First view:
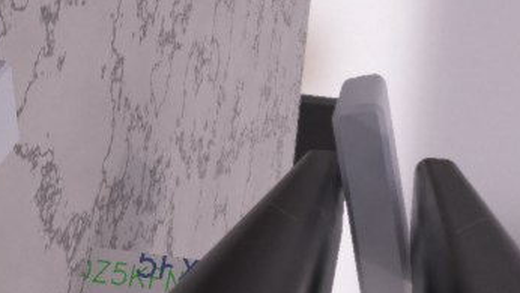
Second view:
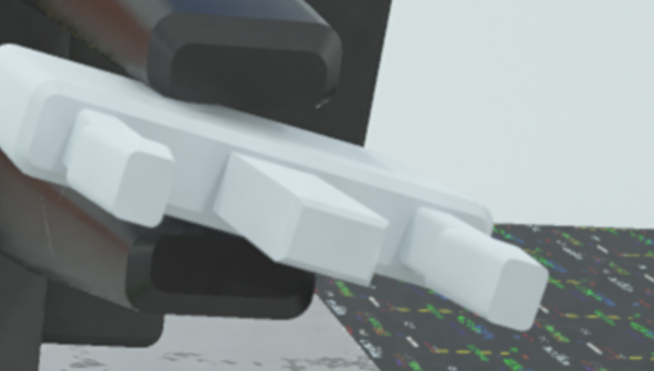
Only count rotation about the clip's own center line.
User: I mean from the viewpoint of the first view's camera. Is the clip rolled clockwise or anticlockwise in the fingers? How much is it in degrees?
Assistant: anticlockwise, 12°
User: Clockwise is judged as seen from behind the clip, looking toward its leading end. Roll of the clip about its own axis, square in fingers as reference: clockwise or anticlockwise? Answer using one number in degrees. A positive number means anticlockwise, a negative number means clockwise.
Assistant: 12
